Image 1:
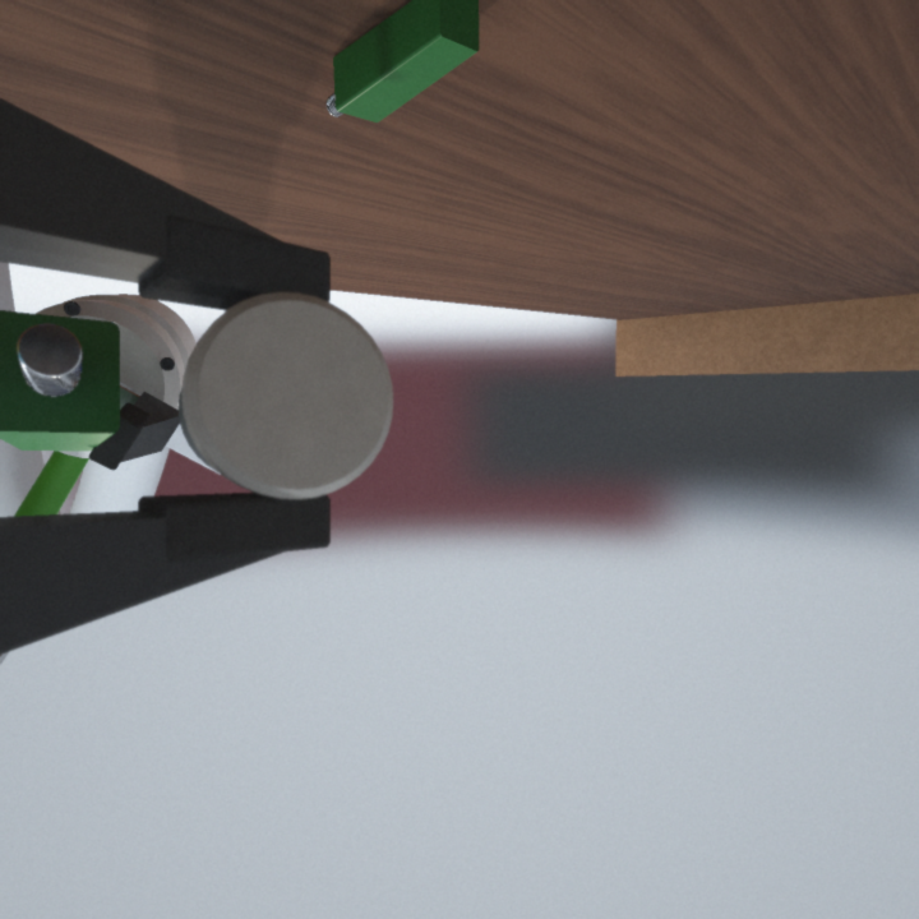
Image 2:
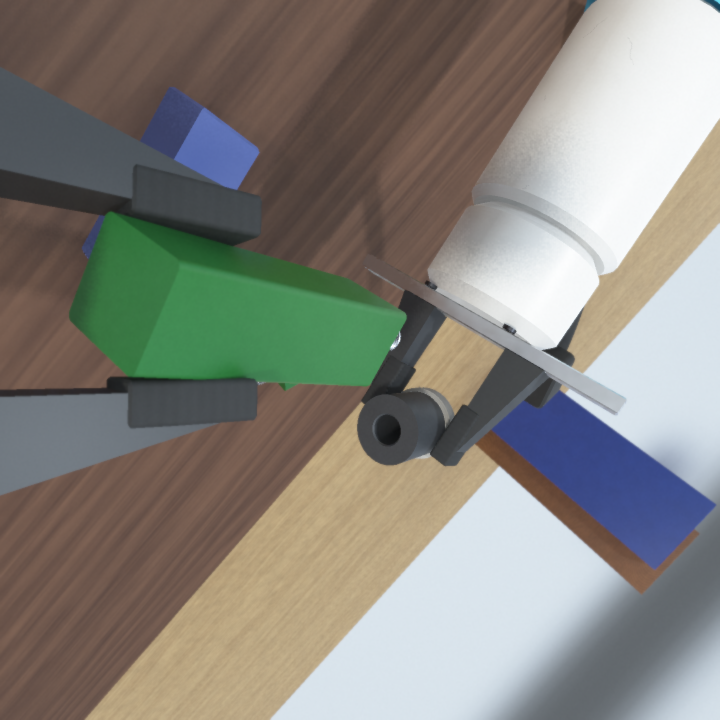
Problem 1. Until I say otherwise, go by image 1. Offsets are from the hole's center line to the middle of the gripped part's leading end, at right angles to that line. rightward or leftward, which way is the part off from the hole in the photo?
leftward

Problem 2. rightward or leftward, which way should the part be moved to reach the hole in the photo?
rightward

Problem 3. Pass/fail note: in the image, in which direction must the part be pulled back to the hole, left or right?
Right

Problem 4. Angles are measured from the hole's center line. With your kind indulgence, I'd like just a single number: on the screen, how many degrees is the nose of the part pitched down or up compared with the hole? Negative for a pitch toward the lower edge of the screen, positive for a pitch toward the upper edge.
+4°

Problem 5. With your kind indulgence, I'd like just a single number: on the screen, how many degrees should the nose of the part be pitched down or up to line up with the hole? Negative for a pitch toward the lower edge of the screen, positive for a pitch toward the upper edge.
-4°

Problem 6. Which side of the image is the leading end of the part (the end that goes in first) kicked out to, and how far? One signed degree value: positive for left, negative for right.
-4°

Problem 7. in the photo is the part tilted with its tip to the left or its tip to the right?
right

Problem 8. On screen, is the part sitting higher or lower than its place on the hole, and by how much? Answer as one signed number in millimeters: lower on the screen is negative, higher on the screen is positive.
+10.4 mm
